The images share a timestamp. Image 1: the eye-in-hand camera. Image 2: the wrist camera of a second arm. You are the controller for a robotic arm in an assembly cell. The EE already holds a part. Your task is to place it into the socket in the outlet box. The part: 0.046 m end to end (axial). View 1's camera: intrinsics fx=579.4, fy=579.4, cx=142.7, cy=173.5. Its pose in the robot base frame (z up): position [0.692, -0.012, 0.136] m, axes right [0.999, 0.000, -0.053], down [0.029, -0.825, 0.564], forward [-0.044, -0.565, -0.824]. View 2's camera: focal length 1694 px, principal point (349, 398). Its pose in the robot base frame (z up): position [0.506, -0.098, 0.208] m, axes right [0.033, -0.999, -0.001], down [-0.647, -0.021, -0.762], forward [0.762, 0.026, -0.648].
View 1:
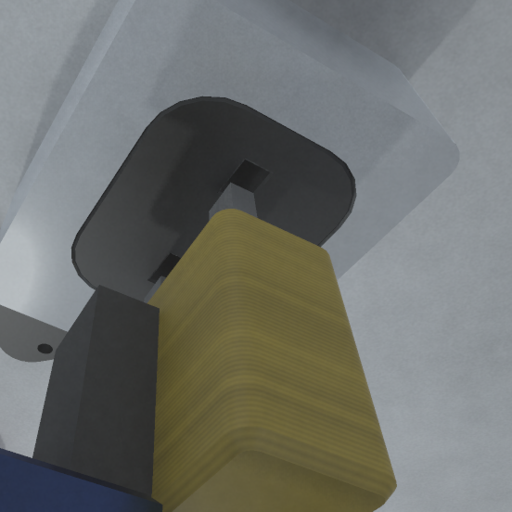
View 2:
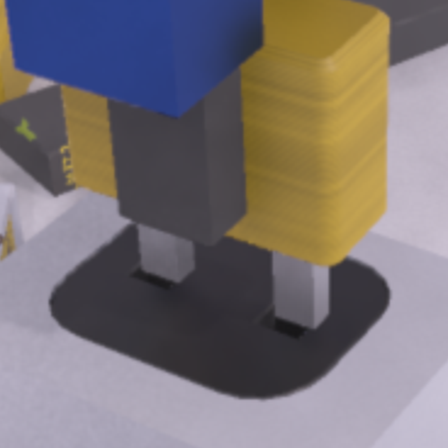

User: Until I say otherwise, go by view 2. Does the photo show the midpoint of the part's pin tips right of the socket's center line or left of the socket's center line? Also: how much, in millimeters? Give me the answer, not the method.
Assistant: 2.0 mm right
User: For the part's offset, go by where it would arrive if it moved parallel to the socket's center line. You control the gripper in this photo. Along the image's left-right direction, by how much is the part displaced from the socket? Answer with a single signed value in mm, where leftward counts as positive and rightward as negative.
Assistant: -2.0 mm
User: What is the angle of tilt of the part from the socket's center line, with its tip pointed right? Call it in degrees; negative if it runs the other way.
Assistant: 0.2
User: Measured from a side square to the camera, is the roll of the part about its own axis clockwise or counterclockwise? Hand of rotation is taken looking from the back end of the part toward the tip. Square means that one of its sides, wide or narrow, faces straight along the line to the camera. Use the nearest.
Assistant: Clockwise
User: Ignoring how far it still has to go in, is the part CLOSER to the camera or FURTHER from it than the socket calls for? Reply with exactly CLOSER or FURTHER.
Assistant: CLOSER
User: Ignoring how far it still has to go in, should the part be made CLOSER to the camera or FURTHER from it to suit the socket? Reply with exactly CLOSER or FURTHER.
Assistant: FURTHER
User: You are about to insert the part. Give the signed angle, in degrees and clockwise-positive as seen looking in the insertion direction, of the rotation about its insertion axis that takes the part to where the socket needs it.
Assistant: +2.2°
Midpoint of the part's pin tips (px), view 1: (194, 247)
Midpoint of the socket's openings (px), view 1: (205, 230)
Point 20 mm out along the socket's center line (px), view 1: (211, 326)
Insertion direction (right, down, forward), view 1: [0.05, -0.56, 0.82]
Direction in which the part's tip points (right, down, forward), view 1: [0.07, -0.56, 0.82]
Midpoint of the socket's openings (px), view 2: (220, 296)
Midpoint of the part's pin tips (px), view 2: (234, 294)
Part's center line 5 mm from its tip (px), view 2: (232, 265)
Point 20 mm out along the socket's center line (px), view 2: (212, 177)
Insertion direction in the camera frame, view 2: [0.00, 0.76, 0.65]
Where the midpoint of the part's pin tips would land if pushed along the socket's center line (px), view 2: (234, 304)
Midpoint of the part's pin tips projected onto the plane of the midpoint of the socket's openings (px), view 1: (194, 240)
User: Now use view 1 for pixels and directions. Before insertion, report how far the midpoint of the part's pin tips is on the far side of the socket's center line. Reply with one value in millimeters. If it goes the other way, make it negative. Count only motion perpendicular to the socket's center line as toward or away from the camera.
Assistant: 2.1
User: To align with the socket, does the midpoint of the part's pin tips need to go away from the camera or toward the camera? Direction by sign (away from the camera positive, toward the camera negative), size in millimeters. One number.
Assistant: -2.1
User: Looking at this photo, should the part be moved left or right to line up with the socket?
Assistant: It should be moved right.
